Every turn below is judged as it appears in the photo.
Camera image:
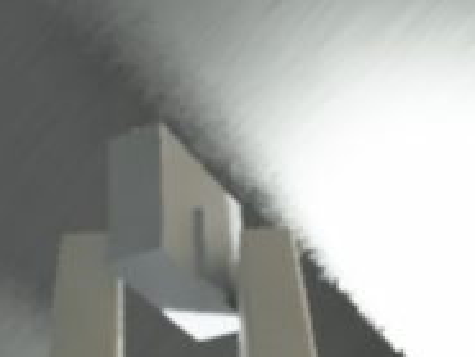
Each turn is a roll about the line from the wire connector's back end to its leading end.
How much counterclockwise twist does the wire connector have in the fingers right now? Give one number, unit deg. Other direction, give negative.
28

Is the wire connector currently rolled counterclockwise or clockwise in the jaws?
counterclockwise
